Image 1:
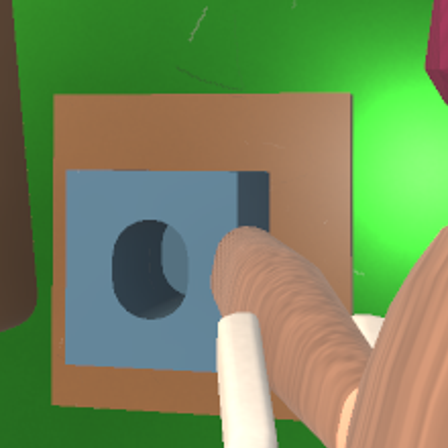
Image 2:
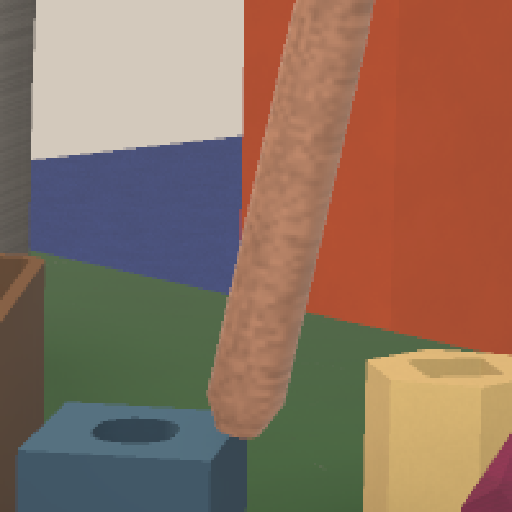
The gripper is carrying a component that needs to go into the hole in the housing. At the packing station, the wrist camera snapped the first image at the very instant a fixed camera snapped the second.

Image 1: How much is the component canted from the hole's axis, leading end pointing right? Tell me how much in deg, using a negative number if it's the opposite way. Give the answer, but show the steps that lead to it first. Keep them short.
Leading end at (243,268)
50 mm back along its center line: (280,314)
If it were straight, that would be at (173,304)
The difference has a component of 105.7 px right
At about 10.51 px/mm, that's 105.7 / 10.51 = 10.1 mm
Its tail end leans asin(10.1 / 50) = 12° that way, so its leading end points left
Answer: -12
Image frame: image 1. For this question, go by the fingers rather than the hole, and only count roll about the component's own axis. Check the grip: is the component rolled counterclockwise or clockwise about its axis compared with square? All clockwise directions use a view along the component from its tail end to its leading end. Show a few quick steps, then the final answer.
Across its leading end, its midline runs from (238,293) to (248,242)
Square in the fingers, that would run from (243,294) to (243,242)
So it's rolled about 12° clockwise
Answer: clockwise
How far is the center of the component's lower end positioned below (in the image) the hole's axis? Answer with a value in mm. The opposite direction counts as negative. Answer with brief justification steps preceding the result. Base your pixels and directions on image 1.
Leading end at (243,268), hole at (149,269)
Gap along the axis ≈ 0.7 mm
Pushed straight in, it lands at (244,267)
Its miss has a component of 3.6 px toward the top of the picture
Scale that way ≈ 7.5 px/mm
Offset = 3.6 / 7.5 = 0.5 mm
Answer: -0.5
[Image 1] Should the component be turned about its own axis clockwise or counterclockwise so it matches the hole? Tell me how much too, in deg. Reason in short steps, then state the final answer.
Across its leading end, its midline runs from (238,293) to (248,242)
Matched to the hole, that would run from (243,294) to (243,242)
So it's rolled about 12° clockwise
Answer: 12 degrees counterclockwise
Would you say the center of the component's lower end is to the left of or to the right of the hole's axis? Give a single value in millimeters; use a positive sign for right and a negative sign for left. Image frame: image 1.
12.8
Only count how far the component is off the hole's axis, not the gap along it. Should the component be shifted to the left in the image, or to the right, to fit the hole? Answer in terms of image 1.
It should be shifted to the left.
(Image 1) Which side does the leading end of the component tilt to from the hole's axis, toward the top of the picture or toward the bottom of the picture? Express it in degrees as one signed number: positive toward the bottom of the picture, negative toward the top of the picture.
-1
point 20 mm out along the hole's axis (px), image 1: (116,281)
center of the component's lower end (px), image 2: (238,429)
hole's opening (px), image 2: (135,430)
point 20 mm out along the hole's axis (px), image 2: (138,270)
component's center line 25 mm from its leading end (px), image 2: (282,235)
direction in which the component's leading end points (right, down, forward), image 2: [-0.21, 0.96, 0.20]
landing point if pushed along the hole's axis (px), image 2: (238,435)
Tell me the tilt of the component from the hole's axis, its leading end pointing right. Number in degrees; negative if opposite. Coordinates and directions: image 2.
-11
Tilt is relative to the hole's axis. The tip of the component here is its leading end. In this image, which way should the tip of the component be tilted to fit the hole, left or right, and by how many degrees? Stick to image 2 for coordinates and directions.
Right, 11 degrees
